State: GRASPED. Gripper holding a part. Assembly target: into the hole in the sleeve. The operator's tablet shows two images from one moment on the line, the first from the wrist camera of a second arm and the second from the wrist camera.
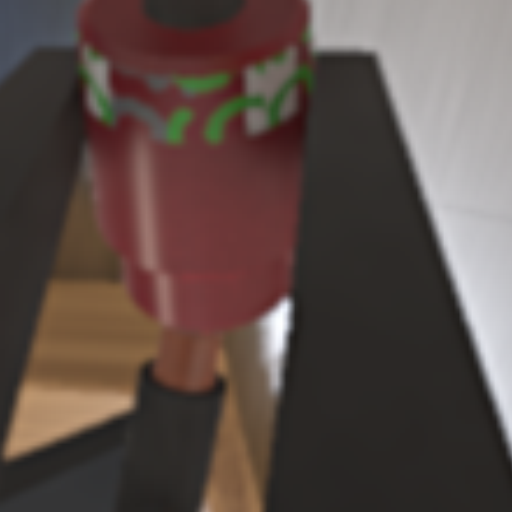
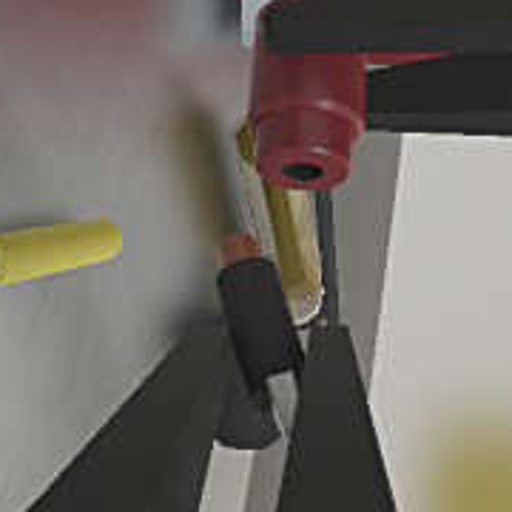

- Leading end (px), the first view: [193, 325]
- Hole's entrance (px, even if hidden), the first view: [211, 278]
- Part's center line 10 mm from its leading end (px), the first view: [173, 430]
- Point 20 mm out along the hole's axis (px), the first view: [225, 461]
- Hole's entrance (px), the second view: [302, 171]
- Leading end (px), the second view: [236, 244]
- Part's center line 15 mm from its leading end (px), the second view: [267, 345]
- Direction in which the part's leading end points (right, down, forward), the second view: [-0.31, -0.72, 0.62]
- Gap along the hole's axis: 12 mm
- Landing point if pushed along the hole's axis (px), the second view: [243, 161]
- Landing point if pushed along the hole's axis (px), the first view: [185, 216]
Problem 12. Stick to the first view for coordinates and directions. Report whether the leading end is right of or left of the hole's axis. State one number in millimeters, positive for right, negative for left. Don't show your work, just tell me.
-2
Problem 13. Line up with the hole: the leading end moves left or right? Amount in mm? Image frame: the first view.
2 mm right
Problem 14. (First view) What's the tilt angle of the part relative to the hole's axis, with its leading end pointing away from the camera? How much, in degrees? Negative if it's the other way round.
18
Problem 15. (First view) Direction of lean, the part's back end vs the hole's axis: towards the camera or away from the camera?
Towards
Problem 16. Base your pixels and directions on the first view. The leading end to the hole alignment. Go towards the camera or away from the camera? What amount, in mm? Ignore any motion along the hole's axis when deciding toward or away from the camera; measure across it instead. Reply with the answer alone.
8 mm towards
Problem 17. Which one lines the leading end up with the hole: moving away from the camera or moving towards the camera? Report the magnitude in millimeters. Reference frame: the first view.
8 mm towards
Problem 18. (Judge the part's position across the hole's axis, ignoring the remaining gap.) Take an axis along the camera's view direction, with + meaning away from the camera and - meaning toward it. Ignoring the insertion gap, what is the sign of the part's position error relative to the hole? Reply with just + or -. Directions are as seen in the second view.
-
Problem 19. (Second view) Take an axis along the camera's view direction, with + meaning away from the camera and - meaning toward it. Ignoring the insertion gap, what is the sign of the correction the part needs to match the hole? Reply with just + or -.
+
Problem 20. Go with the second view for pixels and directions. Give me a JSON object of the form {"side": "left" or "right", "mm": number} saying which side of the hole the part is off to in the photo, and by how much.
{"side": "left", "mm": 8}
